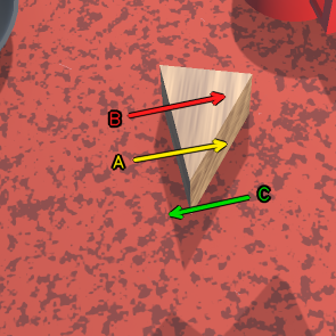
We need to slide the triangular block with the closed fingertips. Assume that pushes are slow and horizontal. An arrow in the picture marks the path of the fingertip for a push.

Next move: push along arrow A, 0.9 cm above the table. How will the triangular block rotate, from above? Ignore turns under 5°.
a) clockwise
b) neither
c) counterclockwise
c
